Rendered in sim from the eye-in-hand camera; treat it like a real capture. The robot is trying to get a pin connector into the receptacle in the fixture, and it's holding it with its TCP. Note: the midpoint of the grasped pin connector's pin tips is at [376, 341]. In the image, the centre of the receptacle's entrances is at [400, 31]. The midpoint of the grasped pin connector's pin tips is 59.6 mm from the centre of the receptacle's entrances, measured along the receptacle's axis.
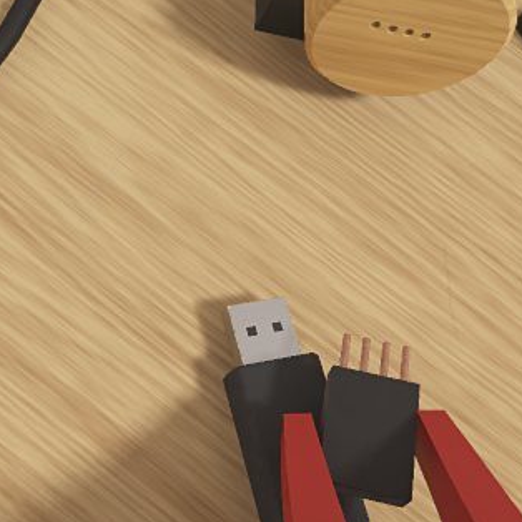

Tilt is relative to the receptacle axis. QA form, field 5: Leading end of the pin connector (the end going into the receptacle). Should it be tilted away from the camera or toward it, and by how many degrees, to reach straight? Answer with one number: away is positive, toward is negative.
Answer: -8°
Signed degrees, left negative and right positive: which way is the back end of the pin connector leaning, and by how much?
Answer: -7°
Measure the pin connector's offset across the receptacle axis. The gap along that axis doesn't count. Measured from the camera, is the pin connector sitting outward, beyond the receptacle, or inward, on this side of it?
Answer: Outward
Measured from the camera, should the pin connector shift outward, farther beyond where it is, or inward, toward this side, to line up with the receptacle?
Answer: Inward
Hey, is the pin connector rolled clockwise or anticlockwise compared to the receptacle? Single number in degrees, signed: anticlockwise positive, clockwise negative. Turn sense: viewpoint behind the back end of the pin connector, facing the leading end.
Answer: 13
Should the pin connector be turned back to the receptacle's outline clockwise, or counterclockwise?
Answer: clockwise
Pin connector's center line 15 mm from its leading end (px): [368, 421]
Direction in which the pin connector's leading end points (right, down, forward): [0.23, -0.85, 0.48]
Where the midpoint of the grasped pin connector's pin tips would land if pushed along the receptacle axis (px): [364, 67]
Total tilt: 10 degrees
